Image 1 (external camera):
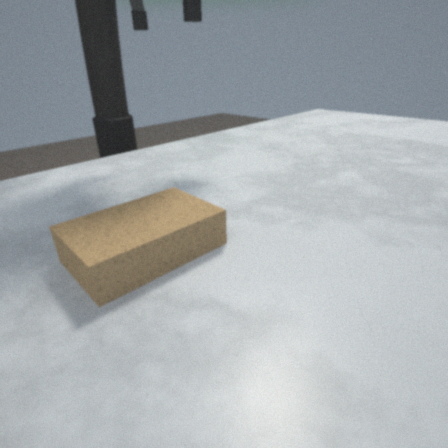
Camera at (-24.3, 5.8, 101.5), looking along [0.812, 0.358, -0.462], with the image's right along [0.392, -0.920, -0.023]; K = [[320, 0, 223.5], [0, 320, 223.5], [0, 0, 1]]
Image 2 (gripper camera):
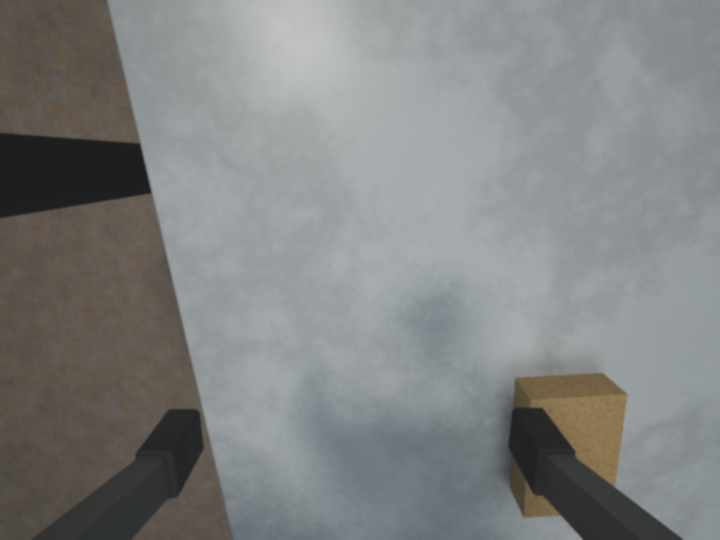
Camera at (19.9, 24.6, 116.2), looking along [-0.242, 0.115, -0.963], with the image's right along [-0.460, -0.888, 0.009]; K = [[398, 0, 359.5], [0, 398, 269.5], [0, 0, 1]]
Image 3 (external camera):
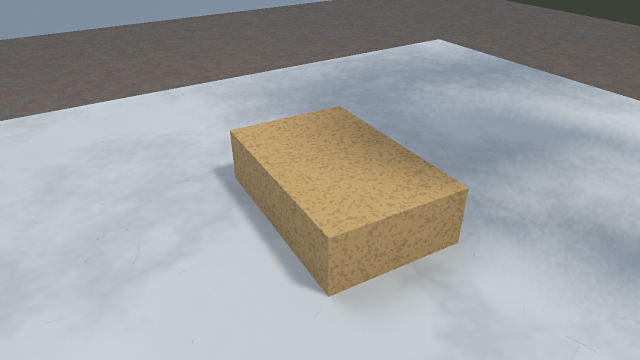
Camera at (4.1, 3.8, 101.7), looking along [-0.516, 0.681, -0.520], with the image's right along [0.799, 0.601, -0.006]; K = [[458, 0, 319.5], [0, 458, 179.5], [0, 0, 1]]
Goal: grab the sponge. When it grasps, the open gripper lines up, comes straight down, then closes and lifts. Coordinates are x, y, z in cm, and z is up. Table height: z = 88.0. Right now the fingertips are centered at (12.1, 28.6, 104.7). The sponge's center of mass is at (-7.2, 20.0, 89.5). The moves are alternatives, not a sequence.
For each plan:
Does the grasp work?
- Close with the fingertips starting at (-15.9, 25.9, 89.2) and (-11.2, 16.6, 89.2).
No
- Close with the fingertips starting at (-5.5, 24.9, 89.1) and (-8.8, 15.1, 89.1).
Yes
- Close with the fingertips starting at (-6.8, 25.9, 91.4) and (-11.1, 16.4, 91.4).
No
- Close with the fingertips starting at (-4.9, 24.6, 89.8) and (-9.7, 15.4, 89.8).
Yes
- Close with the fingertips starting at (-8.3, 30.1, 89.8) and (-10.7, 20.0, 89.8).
No
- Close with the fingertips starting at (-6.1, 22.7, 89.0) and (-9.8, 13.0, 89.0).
No
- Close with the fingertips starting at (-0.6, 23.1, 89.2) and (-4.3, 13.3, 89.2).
Yes
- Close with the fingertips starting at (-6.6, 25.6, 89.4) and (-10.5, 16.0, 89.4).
Yes
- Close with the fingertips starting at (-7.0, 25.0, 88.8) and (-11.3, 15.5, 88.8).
Yes
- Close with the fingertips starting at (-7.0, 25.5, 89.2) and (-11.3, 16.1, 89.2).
Yes
